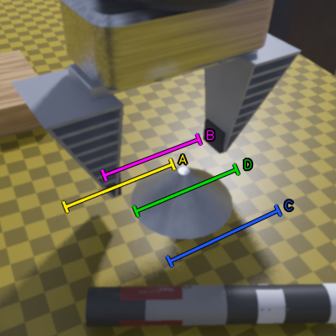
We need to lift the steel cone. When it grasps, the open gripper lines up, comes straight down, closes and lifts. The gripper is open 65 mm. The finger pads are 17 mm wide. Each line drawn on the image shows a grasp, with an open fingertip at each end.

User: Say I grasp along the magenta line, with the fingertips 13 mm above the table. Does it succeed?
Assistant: No
